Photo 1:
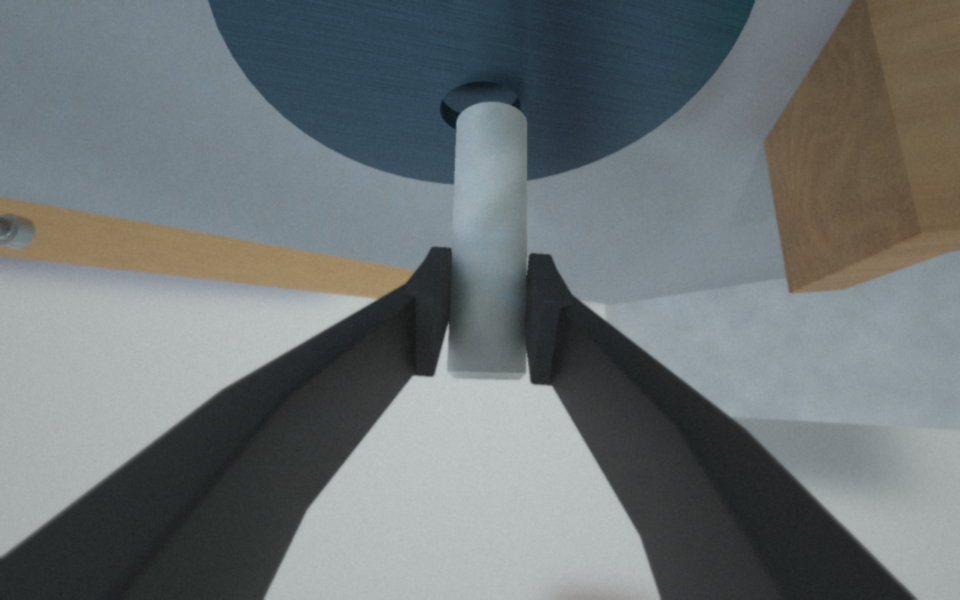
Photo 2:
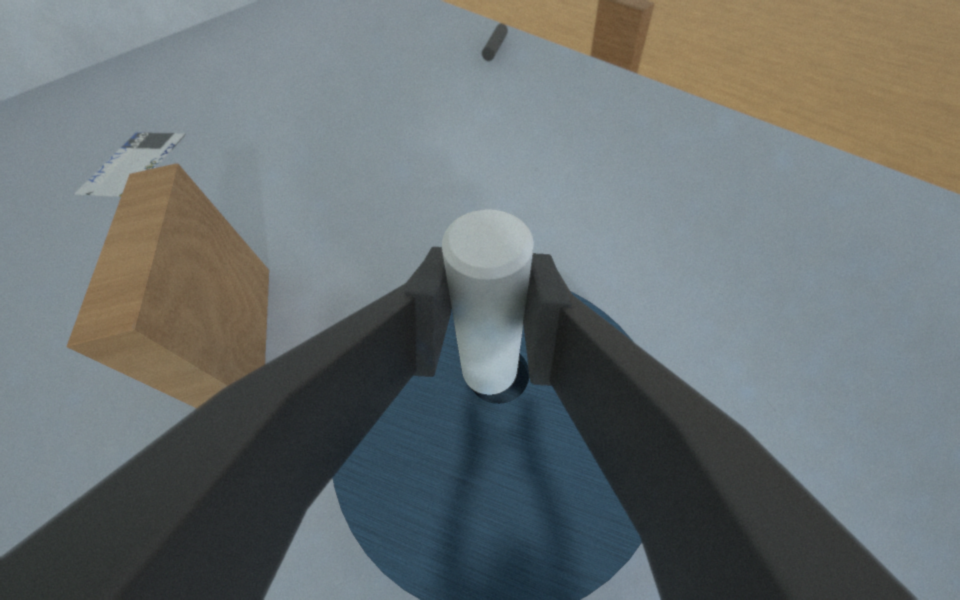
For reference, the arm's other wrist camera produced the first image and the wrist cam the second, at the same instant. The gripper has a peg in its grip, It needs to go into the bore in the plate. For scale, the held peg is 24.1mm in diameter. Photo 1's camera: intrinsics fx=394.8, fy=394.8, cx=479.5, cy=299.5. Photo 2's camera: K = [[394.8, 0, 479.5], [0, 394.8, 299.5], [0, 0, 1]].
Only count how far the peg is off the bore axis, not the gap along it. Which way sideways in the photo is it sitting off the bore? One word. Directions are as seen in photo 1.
right

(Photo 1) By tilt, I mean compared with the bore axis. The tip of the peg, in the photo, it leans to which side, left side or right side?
right

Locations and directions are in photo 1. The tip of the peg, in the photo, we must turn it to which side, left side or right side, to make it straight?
left
